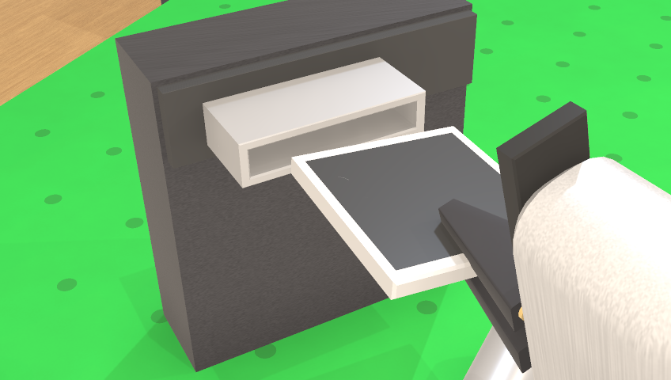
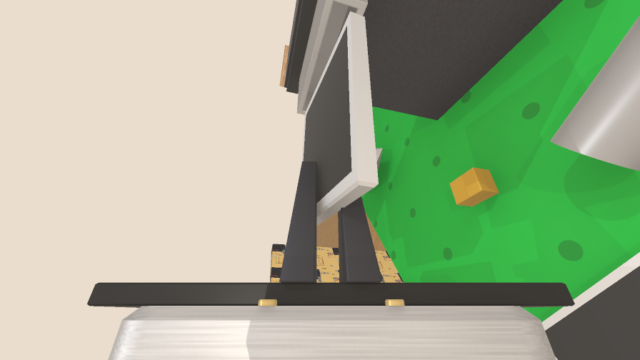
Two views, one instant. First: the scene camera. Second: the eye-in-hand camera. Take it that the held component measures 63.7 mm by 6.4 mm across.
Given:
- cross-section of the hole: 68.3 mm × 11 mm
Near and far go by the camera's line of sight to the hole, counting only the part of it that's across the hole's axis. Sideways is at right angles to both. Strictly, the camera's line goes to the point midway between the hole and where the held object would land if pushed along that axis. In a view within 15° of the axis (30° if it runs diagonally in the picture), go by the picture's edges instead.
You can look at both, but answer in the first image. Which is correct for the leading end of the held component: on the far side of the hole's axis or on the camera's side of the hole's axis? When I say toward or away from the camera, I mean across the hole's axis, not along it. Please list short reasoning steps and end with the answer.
The first image: leading end at [373, 147], hole at [337, 138]
The second image: leading end at [328, 74], hole at [324, 71]
Let g be the gap along the axis, d the offset away from the first image's camera, and s the offset downward in the first image
s ≈ -6.3 mm
In the first image it looks 11.6 mm out along the axis: 0.65 g + 0.76 d + 0.01 s = 11.6
In the second image it looks 1.5 mm out along the axis: 0.62 g - 0.31 d + 0.72 s = 1.5
Solving: g = 12.2 mm, d = 4.9 mm
Answer: far side

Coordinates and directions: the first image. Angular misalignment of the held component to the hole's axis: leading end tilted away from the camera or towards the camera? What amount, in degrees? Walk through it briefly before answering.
Leading end at [373, 147]
30 mm back along its center line: [415, 190]
If it were straight, that would be at [420, 189]
The difference has a component of 2.3 px towards the camera
At about 2.1 px/mm, that's 2.3 / 2.1 = 1.1 mm
Its tail end leans asin(1.1 / 30) = 2° that way, so its leading end points away from the camera
Answer: 2 degrees away

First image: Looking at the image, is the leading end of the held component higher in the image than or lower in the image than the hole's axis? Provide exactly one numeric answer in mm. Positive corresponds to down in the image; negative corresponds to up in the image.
-6.3

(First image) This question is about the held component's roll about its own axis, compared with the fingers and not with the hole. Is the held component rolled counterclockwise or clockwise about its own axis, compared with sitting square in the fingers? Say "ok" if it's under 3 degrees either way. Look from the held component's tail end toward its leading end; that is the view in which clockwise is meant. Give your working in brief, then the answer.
Across its leading end, its midline runs from [292, 163] to [448, 133]
Square in the fingers, that would run from [296, 188] to [448, 108]
So it's rolled about 19° clockwise
Answer: clockwise

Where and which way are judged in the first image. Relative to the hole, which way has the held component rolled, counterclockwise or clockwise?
clockwise

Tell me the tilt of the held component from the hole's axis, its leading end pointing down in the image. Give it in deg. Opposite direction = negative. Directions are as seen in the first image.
-3

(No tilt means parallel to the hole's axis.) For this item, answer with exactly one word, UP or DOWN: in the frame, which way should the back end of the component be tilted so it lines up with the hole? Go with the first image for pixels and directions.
UP
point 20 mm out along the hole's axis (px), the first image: [365, 164]
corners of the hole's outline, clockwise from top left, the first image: [248, 150], [418, 101], [417, 127], [251, 177]
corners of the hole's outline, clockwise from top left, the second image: [333, 2], [357, 9], [318, 114], [302, 111]
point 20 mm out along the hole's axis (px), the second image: [324, 97]
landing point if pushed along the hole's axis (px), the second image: [328, 58]
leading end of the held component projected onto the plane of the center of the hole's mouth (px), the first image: [356, 132]
